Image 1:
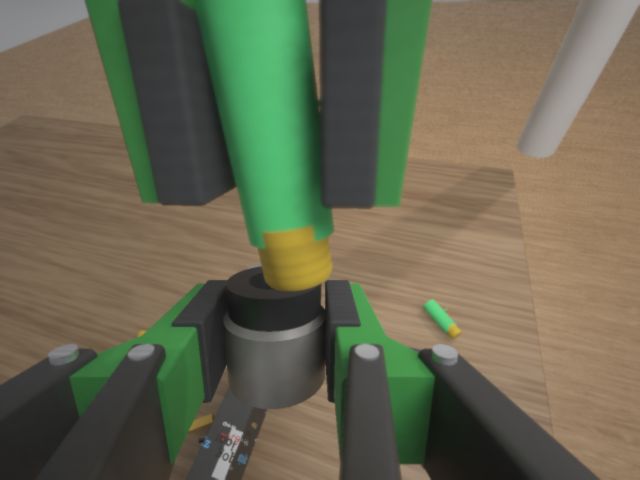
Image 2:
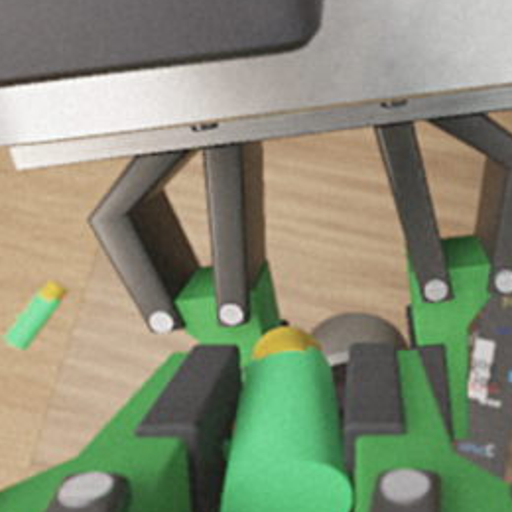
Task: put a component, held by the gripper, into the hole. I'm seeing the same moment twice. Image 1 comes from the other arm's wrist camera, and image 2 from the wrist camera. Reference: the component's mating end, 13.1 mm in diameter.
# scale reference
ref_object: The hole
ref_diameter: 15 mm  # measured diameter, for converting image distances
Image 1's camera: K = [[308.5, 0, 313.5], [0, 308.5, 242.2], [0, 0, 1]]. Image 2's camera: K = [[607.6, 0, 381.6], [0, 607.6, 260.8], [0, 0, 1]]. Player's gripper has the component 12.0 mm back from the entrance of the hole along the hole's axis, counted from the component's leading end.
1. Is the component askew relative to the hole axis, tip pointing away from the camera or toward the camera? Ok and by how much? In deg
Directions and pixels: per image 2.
away, 9 degrees
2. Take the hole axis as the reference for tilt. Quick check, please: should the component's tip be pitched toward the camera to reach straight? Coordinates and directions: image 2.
Yes
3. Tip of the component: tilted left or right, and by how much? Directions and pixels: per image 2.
Left by 6°
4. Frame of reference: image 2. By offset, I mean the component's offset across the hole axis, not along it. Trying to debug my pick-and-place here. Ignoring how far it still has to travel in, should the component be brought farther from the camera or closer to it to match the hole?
Farther
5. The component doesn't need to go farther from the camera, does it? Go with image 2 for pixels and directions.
Yes, it does.
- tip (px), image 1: (298, 274)
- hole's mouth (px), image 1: (274, 279)
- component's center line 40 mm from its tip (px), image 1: (255, 31)
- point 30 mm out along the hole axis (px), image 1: (271, 174)
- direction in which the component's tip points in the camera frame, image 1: [0.14, 0.92, 0.36]
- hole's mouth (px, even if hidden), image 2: (353, 434)
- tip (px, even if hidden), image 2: (287, 358)
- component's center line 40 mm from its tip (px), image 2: (287, 481)
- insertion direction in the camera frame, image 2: [-0.02, -0.38, 0.92]
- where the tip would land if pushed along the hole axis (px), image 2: (294, 327)
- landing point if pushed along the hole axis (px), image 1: (299, 330)
